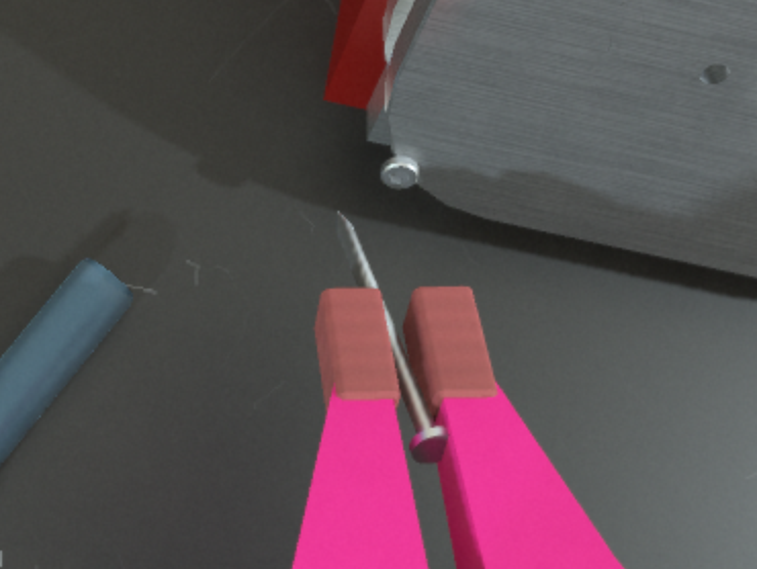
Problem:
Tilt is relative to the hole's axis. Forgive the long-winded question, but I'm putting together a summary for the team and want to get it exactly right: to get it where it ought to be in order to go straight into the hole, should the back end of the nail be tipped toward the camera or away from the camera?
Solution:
Away
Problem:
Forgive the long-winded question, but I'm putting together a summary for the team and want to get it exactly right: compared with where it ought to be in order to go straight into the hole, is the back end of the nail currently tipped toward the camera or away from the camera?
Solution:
Toward
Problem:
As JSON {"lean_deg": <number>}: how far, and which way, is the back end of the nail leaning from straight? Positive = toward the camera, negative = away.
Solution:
{"lean_deg": 2}
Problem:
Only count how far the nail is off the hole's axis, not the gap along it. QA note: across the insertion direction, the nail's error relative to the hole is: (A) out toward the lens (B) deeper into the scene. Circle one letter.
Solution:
B
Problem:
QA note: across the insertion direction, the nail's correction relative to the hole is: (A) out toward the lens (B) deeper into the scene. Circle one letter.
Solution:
A
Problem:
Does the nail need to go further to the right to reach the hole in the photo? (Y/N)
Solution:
Y
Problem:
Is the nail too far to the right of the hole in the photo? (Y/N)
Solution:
N
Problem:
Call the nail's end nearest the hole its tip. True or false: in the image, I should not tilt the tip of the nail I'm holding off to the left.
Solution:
True
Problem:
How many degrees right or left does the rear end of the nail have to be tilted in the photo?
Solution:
17° left.
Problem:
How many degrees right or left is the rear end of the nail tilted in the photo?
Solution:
17° right.
